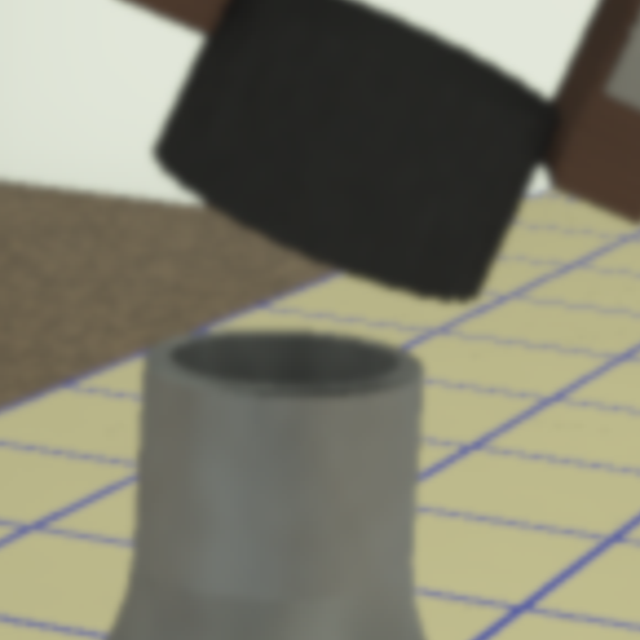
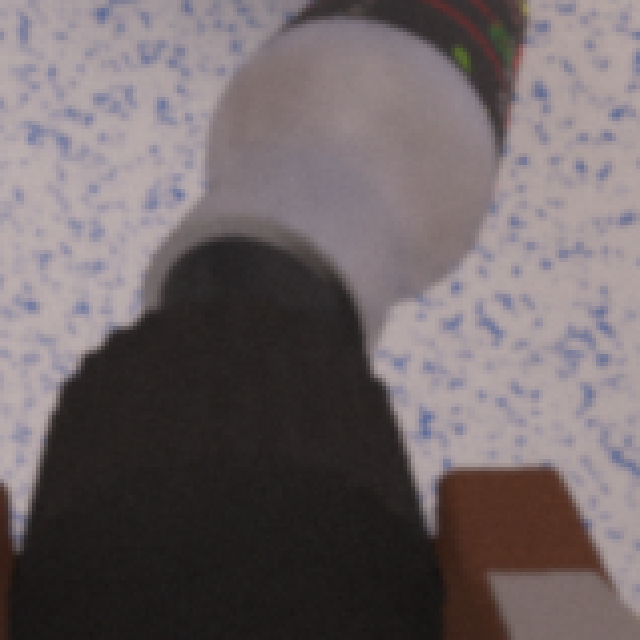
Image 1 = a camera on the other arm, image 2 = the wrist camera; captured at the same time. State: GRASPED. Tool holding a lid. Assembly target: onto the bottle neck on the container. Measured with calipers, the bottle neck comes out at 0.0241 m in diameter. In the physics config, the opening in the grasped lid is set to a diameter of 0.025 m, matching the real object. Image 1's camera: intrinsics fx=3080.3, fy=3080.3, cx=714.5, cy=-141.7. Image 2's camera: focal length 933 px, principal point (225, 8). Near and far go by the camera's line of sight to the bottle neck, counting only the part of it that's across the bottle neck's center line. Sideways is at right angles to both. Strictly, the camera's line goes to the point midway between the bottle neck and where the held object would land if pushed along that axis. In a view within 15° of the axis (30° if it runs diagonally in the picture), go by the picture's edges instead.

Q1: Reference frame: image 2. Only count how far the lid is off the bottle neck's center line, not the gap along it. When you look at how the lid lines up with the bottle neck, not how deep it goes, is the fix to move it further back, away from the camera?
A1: No
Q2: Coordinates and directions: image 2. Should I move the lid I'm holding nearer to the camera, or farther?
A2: I should move it nearer.
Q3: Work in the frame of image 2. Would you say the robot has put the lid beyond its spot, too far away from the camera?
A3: Yes
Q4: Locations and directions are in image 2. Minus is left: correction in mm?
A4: -3.2 mm
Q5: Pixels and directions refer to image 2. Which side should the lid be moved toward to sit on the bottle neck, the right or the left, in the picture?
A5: left
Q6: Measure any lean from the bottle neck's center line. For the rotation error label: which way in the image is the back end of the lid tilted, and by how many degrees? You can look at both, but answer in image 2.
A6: Right, 20°
